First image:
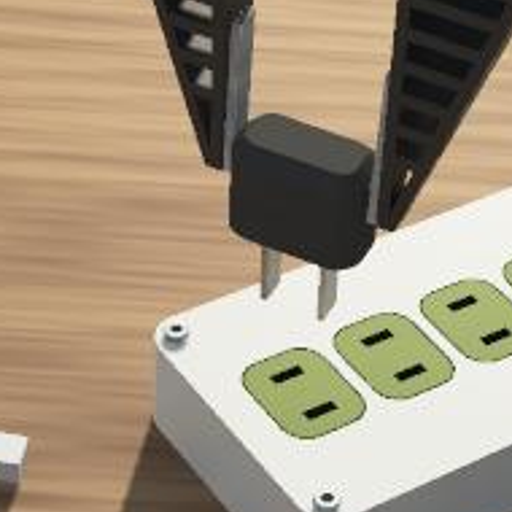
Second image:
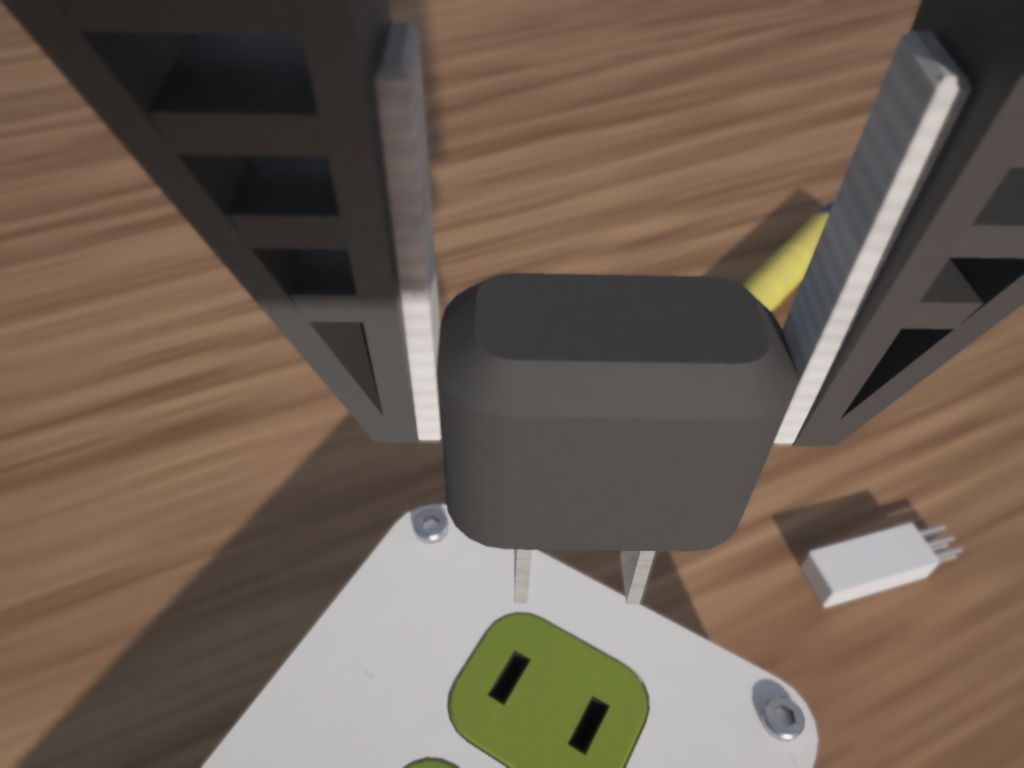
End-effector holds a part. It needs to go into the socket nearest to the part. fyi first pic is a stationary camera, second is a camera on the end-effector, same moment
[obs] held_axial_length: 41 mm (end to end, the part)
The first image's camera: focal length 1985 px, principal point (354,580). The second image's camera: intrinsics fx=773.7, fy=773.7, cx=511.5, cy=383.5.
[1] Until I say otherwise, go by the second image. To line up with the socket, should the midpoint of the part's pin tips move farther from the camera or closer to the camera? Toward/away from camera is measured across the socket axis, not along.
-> closer
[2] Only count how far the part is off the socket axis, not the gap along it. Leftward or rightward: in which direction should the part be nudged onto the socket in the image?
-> Leftward
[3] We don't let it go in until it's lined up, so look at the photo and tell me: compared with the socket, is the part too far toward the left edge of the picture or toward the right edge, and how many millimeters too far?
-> Toward the right edge, 0.7 mm
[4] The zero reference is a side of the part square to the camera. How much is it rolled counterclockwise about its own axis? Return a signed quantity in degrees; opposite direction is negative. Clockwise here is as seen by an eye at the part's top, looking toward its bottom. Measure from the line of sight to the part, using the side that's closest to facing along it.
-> 12
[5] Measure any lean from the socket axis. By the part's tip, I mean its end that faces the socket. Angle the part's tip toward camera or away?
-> away
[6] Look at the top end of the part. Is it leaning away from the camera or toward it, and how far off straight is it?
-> Away from the camera, 3 degrees
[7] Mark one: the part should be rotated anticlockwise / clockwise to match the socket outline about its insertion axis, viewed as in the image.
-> clockwise
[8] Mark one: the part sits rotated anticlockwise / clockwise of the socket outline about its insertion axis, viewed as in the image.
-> anticlockwise
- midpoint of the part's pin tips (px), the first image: (297,301)
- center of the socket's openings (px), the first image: (303,392)
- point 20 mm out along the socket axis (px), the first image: (310,322)
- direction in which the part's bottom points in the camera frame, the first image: [-0.07, 0.62, 0.78]
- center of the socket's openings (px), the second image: (548,700)
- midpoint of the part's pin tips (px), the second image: (574,580)
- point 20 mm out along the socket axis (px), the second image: (558,642)
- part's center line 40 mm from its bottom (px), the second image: (618,321)
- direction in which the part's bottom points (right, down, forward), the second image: [-0.03, 0.69, 0.72]
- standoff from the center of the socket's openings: 28.0 mm
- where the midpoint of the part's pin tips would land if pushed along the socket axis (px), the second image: (558,671)
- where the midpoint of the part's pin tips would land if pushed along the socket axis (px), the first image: (288,401)
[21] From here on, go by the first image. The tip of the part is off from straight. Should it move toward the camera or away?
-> toward
